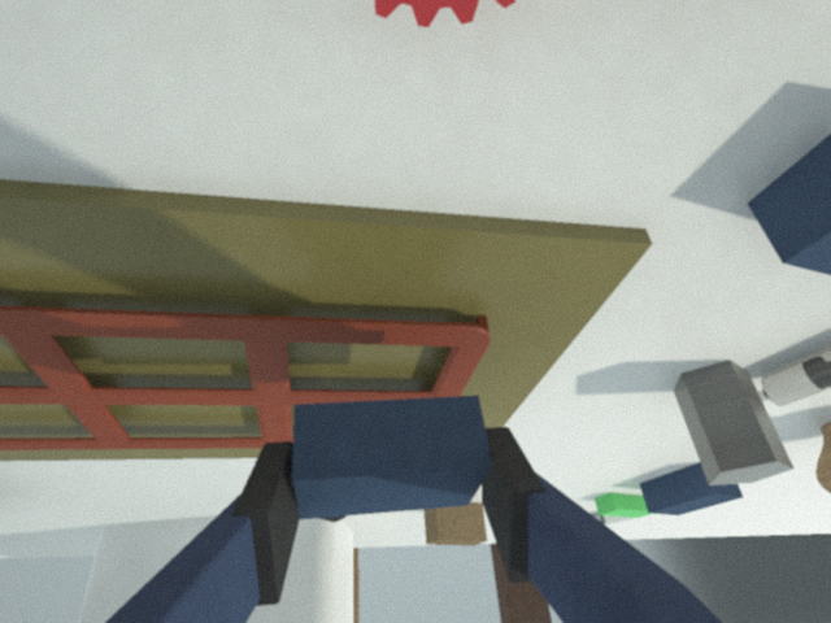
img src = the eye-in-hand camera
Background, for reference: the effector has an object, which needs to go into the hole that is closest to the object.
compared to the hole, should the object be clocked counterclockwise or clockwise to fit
clockwise
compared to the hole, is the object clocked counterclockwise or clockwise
counterclockwise
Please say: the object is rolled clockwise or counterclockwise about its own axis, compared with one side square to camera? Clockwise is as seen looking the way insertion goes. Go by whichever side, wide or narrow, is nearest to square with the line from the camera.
Clockwise
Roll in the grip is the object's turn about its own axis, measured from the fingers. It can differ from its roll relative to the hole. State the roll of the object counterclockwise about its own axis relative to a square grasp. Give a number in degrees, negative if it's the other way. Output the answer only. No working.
-5
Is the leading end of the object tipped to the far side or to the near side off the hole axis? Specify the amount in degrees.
3° to the far side
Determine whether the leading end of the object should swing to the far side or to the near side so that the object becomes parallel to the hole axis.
Near side
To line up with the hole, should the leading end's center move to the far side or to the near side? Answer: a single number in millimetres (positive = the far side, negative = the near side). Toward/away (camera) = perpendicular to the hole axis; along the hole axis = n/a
+10.2
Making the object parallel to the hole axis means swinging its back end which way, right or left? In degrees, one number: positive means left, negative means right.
+2
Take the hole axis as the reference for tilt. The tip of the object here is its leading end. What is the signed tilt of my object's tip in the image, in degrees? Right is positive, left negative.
-2°
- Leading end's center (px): (384,425)
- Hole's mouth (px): (367,372)
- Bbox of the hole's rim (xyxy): [287, 344, 453, 394]
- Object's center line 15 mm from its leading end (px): (388,472)
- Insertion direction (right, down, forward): [-0.07, -0.83, 0.56]
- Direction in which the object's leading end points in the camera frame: [-0.11, -0.80, 0.59]
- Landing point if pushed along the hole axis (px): (382,357)
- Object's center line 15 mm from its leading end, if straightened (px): (386,472)
